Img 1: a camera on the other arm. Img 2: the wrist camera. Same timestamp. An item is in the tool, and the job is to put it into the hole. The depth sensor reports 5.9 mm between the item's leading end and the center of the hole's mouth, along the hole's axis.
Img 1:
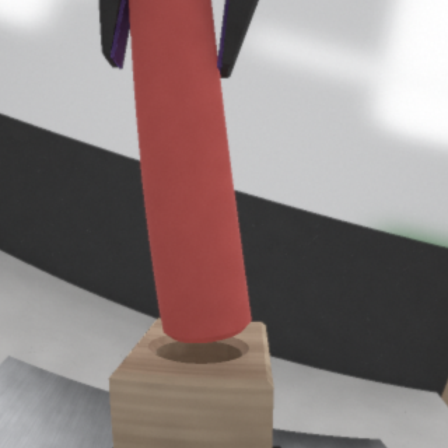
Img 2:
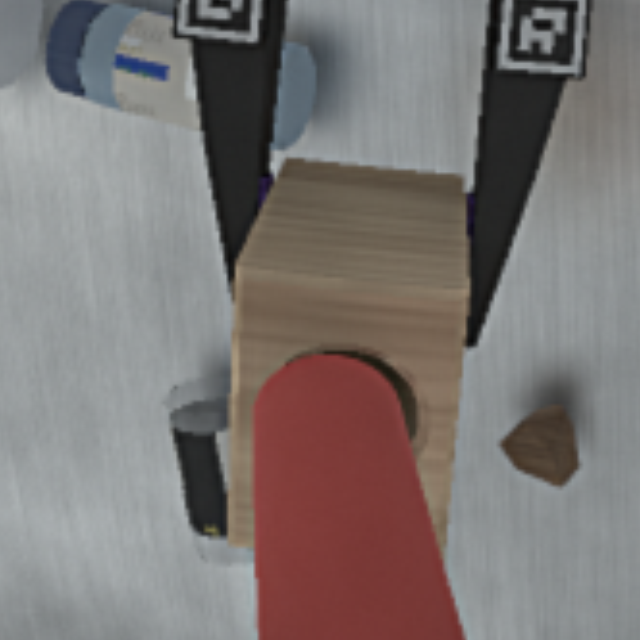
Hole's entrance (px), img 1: [198, 346]
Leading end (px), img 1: [208, 331]
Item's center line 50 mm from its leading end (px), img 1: [184, 151]
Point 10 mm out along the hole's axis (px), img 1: [198, 313]
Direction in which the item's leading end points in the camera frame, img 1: [0.13, 0.98, -0.14]
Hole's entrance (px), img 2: [345, 418]
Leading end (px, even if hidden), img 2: [326, 415]
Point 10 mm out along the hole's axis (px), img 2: [341, 446]
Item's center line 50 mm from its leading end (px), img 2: [351, 586]
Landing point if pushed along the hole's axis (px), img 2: [329, 399]
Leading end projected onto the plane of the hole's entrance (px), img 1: [207, 350]
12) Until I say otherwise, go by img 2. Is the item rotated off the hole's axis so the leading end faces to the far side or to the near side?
Far side
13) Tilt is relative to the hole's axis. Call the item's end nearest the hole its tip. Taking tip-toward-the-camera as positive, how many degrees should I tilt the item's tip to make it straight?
2.0 degrees
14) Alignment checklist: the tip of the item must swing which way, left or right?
right
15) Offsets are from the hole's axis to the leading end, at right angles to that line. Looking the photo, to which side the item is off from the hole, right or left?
Left
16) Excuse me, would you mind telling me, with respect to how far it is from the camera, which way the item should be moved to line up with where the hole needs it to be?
Farther from the camera
